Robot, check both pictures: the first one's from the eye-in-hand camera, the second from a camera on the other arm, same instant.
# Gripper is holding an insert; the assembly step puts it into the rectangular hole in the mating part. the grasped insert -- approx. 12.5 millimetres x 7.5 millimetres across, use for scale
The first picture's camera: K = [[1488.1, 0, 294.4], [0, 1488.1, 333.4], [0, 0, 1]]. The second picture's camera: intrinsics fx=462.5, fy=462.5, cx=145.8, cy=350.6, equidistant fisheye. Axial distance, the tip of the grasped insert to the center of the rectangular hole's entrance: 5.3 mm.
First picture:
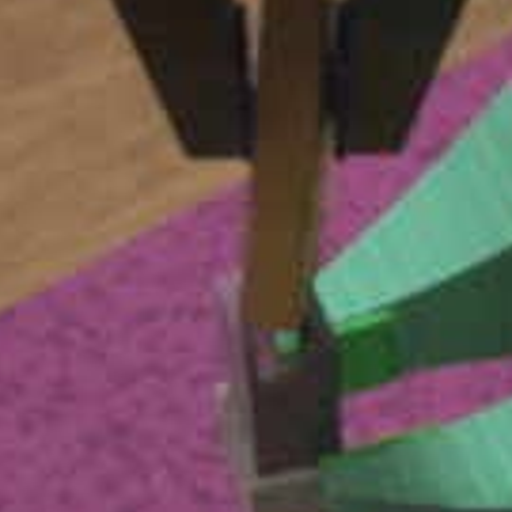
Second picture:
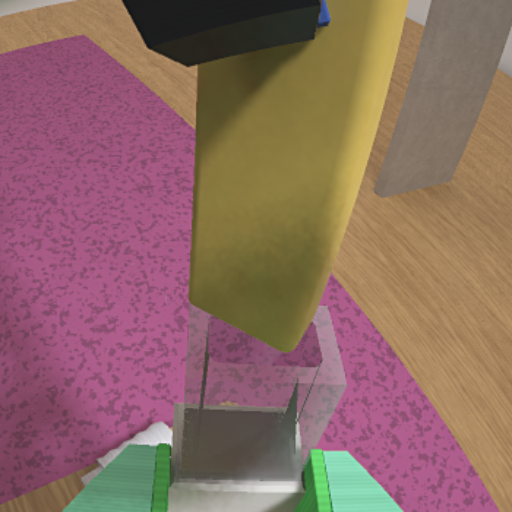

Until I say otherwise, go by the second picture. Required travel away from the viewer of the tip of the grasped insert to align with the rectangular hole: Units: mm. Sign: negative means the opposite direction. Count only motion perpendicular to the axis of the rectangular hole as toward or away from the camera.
+1
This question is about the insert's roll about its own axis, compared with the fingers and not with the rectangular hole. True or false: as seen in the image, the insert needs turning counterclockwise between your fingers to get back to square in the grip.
True
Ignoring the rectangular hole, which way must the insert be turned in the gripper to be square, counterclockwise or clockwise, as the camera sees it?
It must be turned counterclockwise in the gripper.
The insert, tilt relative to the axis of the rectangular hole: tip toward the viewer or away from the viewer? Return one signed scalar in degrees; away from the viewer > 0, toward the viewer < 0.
+6
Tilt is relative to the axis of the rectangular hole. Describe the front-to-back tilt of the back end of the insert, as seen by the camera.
Leaning toward the camera
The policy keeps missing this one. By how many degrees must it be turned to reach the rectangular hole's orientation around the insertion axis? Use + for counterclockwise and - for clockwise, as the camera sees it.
31°
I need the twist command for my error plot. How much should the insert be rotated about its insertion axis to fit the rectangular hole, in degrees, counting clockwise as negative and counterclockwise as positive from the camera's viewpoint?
31°
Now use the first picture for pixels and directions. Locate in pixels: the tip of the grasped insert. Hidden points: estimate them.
[279, 295]
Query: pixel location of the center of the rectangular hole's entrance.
[275, 311]
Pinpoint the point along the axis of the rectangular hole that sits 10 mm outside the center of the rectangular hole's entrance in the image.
[271, 258]
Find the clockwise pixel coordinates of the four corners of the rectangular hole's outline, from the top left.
[234, 285], [290, 271], [318, 339], [259, 353]
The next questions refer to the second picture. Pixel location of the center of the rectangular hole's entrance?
[264, 338]
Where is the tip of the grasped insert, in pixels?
[252, 304]
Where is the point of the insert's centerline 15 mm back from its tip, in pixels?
[276, 185]
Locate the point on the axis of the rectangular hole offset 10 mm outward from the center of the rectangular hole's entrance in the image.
[280, 269]
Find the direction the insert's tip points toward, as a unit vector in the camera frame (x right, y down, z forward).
[0.03, 0.57, 0.82]
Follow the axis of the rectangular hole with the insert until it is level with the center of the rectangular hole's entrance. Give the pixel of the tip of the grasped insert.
[246, 338]
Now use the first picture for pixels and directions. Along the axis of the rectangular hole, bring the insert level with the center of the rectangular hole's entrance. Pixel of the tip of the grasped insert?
[281, 323]
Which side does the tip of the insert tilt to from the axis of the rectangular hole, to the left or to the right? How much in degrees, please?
Left, 6 degrees
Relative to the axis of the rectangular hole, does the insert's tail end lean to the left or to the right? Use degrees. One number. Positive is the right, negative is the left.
+6
